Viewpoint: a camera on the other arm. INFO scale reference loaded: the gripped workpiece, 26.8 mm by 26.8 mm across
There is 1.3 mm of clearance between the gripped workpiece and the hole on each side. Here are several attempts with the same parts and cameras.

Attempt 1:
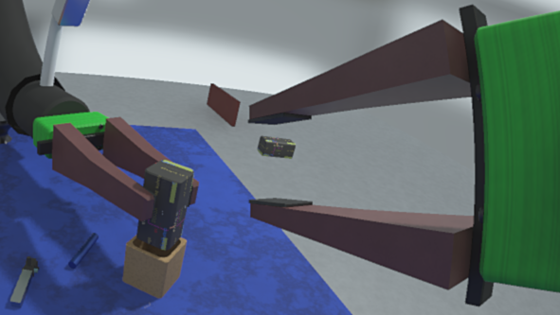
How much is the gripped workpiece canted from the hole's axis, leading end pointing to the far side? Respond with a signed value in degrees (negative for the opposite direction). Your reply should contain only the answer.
0

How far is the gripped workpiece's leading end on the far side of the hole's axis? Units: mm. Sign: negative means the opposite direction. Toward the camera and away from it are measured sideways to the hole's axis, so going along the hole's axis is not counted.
0.7

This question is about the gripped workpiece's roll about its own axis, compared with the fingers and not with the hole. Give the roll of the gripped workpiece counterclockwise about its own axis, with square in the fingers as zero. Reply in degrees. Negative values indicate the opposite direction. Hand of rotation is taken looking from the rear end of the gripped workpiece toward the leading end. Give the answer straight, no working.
21

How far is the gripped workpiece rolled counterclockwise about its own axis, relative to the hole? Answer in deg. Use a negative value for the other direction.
0
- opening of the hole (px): (157, 242)

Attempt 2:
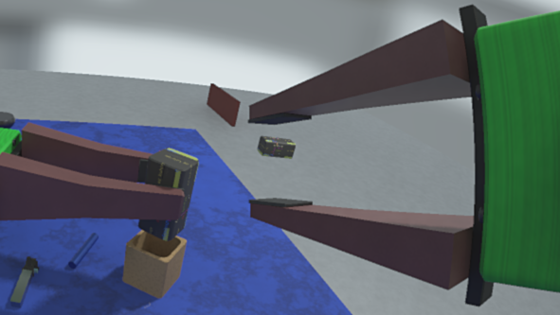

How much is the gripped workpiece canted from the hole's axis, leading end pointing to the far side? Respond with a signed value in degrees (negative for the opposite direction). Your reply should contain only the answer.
0

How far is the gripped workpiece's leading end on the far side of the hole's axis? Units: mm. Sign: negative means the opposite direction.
-2.2

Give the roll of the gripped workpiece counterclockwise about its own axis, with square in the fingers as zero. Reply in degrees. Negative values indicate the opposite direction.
-31

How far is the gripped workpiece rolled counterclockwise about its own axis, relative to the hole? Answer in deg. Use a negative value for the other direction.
-2
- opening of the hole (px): (157, 242)

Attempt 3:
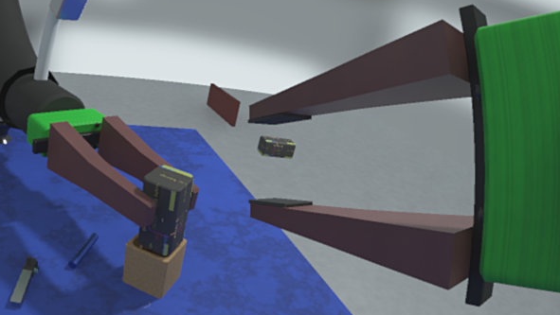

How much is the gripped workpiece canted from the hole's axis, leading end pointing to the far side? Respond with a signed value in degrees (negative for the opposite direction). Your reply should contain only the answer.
4

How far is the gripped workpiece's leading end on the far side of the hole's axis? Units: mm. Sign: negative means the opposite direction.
-1.0

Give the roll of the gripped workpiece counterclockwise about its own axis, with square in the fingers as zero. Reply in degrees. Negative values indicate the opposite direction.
18

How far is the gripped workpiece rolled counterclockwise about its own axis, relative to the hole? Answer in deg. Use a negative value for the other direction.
0
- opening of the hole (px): (157, 242)
